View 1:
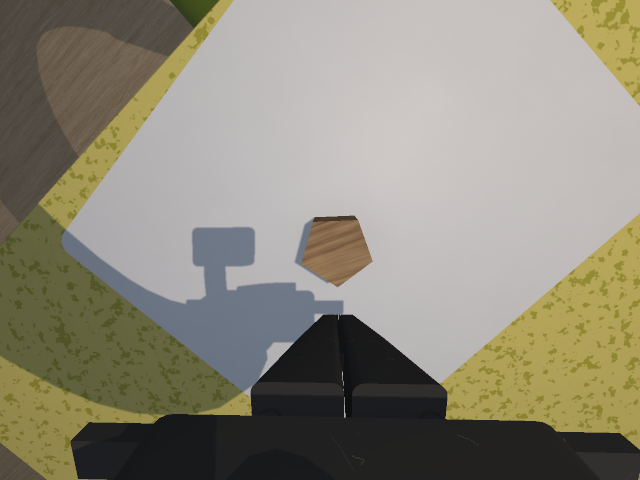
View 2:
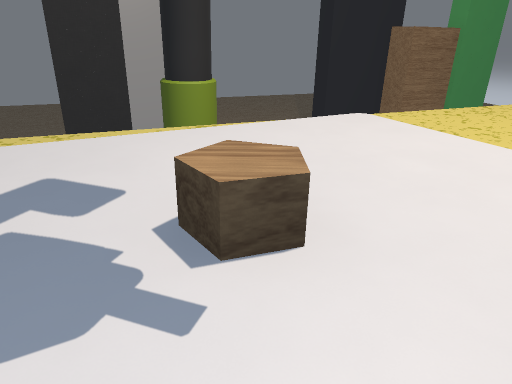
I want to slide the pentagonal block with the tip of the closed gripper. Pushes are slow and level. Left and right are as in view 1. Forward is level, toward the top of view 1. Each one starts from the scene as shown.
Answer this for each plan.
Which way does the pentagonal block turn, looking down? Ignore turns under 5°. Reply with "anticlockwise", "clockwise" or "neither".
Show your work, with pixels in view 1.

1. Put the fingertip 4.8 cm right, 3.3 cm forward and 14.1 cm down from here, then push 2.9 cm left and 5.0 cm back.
Center of mass: [335, 247]
Path: [385, 216] to [352, 268]
Looking along the push, its line passes 2.5 cm left of the center of mass.
Pushing on the left turns it clockwise.
Answer: clockwise

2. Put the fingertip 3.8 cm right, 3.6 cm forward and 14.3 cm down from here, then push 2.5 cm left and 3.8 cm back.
Center of mass: [335, 247]
Path: [373, 211] to [345, 251]
Looking along the push, its line passes 1.2 cm left of the center of mass.
Pushing on the left turns it clockwise.
Answer: clockwise

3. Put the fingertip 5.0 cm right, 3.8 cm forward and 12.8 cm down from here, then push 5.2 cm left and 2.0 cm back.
Center of mass: [335, 247]
Path: [390, 210] to [329, 233]
Looking along the push, its line passes 1.5 cm right of the center of mass.
Pushing on the right turns it counterclockwise.
Answer: anticlockwise

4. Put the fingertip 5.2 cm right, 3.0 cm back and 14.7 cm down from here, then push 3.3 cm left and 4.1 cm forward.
Center of mass: [335, 247]
Path: [385, 279] to [352, 237]
Looking along the push, its line passes 1.7 cm right of the center of mass.
Pushing on the right turns it counterclockwise.
Answer: anticlockwise

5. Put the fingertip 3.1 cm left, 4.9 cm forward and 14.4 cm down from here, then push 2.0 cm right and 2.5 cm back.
Center of mass: [335, 247]
Path: [299, 198] to [320, 224]
Looking along the push, its line passes 0.1 cm left of the center of mass.
That leaves almost no lever to turn it.
Answer: neither

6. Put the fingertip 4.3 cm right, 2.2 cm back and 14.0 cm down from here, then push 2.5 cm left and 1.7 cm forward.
Center of mass: [335, 247]
Path: [378, 272] to [351, 255]
Looking along the push, its line passes 0.1 cm right of the center of mass.
That leaves almost no lever to turn it.
Answer: neither
